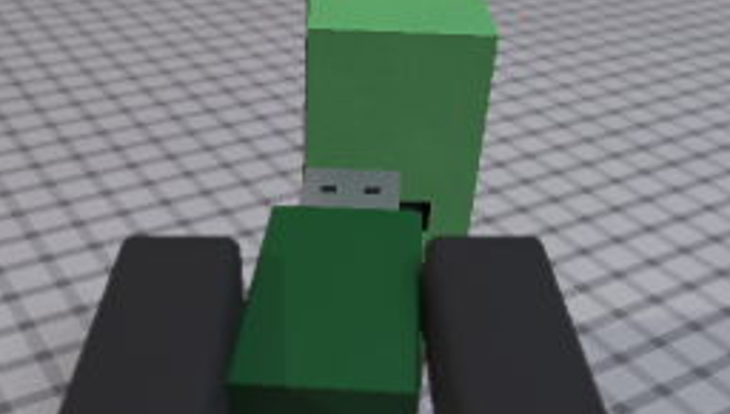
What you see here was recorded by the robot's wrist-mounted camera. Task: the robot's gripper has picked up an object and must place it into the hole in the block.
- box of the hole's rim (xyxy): [342, 198, 431, 231]
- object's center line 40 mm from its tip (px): [324, 389]
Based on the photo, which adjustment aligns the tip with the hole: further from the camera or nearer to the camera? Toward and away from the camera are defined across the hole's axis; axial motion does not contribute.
further
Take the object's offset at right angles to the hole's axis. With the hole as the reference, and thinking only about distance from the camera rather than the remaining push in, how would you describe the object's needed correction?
Further from the camera
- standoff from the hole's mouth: 9 mm
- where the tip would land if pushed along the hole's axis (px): [352, 152]
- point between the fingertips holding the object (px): [332, 275]
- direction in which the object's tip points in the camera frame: [0.09, -0.60, 0.80]
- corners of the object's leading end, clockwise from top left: [306, 166], [401, 170], [399, 201], [306, 198]
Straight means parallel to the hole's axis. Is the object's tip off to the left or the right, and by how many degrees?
The right, 5°
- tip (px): [353, 184]
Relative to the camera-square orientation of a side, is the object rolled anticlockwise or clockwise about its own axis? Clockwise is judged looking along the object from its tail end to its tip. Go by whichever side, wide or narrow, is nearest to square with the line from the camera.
anticlockwise
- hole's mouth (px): [386, 215]
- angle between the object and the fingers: 5 deg
